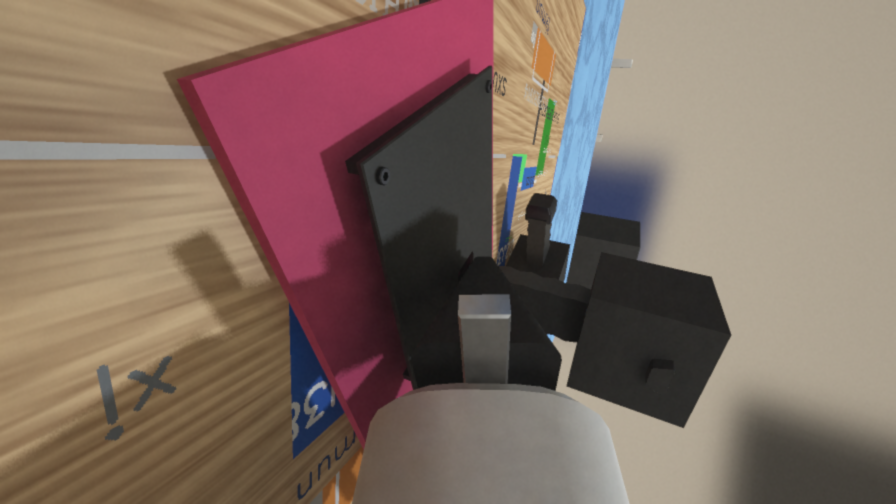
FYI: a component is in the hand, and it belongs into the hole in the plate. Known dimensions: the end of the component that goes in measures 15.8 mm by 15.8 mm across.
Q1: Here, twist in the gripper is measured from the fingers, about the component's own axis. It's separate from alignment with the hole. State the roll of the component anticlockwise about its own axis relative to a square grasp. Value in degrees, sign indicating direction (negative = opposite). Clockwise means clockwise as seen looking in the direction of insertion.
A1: -14.0
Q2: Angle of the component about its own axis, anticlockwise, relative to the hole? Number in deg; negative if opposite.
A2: -14.2
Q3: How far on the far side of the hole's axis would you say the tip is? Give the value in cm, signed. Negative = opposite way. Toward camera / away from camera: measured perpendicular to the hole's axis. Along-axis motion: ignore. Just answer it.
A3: -0.53
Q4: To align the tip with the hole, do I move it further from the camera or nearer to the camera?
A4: further
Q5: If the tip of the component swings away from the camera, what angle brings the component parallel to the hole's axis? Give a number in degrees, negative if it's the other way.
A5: 0.9
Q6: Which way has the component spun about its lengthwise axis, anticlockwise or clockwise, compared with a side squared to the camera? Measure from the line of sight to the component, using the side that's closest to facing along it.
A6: anticlockwise
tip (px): [463, 281]
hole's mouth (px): [466, 275]
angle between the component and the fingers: 68.3 degrees
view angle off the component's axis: 72.5 degrees
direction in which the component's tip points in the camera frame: [-0.90, -0.24, 0.35]
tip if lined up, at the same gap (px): [469, 276]
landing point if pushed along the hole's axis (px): [460, 281]
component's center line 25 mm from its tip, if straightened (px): [523, 297]
